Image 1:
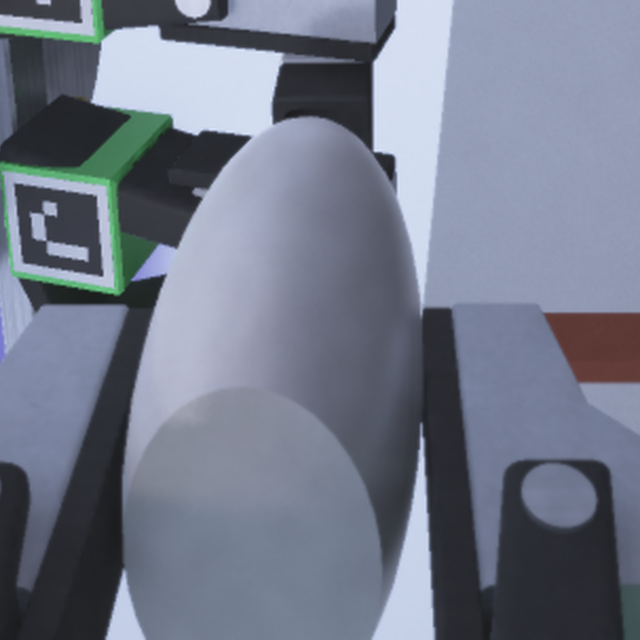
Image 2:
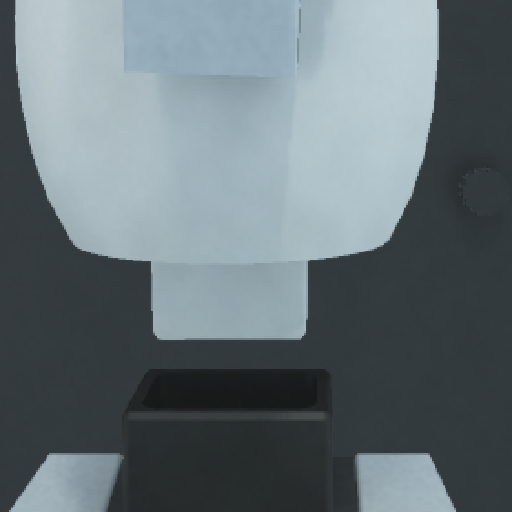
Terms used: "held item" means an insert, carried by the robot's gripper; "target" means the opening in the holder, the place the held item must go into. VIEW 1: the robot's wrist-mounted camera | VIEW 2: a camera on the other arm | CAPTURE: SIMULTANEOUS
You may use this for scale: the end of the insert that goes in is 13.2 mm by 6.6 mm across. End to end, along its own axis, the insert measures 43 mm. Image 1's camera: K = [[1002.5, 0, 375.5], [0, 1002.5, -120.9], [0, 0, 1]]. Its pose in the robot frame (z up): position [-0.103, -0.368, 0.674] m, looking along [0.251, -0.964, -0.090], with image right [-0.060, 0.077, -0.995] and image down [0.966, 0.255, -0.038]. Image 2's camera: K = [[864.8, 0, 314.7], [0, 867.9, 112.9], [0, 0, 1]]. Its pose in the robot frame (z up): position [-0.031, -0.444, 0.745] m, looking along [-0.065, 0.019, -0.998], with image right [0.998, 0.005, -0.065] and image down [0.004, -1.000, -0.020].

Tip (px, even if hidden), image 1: (322, 199)
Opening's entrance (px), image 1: (323, 170)
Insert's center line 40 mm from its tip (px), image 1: (259, 529)
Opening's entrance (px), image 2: (232, 389)
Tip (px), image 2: (232, 326)
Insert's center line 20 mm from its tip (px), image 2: (229, 103)
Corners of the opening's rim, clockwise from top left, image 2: (157, 372), (316, 372), (316, 408), (139, 408)
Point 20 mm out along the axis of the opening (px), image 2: (231, 166)
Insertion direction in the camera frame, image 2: [0.00, 1.00, 0.06]
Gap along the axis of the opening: 5.7 mm
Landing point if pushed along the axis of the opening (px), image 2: (233, 388)
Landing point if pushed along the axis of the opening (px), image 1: (324, 170)

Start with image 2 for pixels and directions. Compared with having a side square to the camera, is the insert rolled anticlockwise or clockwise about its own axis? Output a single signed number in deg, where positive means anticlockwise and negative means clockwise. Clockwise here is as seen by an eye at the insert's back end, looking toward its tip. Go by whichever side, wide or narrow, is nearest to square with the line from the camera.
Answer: -5.7

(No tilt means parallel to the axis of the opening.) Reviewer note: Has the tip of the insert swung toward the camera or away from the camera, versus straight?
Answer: The tip has swung 3.1° away from the camera.

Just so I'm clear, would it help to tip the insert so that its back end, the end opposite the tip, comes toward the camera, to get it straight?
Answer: No

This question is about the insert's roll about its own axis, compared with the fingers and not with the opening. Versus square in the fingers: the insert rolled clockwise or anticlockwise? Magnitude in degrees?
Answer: 0.0 degrees

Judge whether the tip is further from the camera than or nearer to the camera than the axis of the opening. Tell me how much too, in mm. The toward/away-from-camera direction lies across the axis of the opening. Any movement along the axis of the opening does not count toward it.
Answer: Further, 0.2 mm

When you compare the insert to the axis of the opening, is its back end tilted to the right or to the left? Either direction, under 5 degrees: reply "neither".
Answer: neither
